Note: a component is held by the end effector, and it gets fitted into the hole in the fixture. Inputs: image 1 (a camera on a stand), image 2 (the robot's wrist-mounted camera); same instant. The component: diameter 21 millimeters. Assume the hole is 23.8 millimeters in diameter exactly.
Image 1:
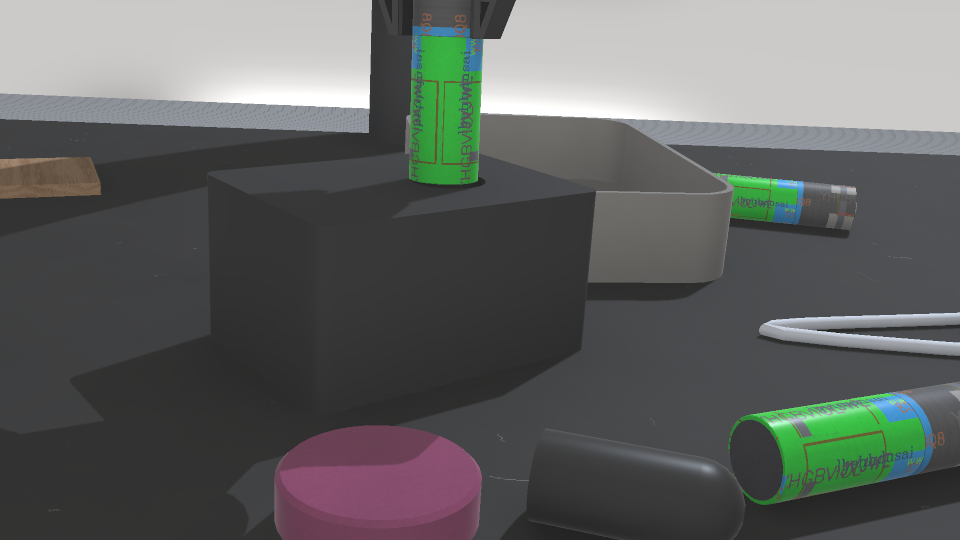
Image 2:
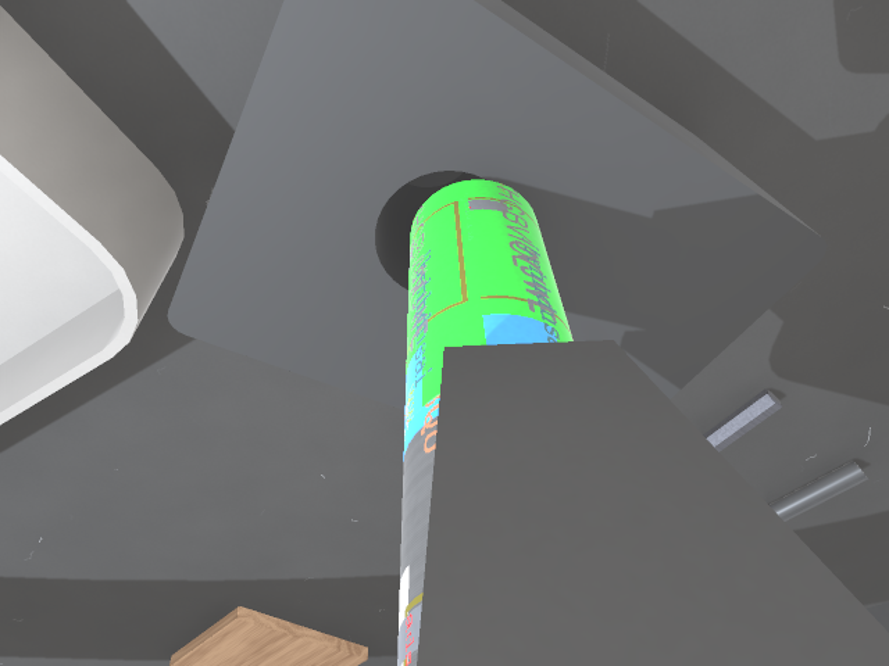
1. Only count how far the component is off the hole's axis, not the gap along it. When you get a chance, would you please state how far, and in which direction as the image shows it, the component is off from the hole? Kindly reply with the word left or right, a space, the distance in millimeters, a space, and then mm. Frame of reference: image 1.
left 1.2 mm
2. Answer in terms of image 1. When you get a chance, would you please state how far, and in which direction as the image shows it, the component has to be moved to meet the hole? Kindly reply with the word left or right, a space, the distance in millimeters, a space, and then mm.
right 1.2 mm
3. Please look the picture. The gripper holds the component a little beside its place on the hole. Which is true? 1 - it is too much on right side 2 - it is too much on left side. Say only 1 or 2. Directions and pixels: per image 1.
2
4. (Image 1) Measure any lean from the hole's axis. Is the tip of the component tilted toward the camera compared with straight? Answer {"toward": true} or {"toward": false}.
{"toward": true}
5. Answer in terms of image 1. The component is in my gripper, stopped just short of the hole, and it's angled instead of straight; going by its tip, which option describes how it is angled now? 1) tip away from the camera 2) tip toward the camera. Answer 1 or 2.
2
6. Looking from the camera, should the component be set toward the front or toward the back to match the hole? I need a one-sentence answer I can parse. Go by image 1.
It should be set toward the back.
